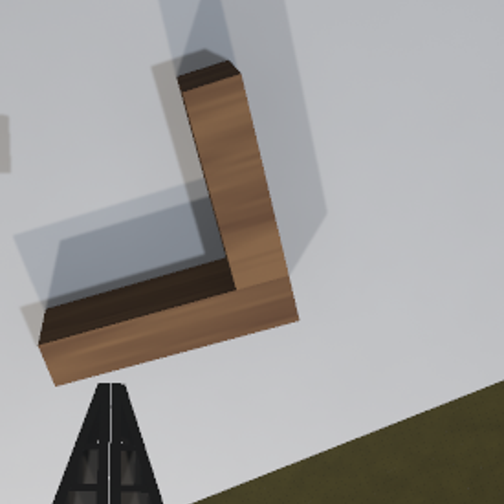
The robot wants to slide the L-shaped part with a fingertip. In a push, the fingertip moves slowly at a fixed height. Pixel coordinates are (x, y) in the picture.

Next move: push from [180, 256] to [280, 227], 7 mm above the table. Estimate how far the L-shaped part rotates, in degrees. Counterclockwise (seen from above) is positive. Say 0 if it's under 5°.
0

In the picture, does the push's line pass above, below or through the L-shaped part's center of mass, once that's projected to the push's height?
Through it
